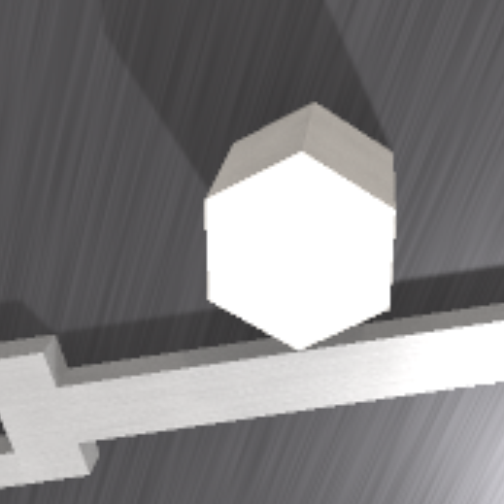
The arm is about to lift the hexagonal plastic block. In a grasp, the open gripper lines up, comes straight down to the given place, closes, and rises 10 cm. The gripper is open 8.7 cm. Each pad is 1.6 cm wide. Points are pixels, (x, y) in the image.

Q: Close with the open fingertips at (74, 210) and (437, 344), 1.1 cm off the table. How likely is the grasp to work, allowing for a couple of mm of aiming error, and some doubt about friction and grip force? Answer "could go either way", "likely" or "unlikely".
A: could go either way
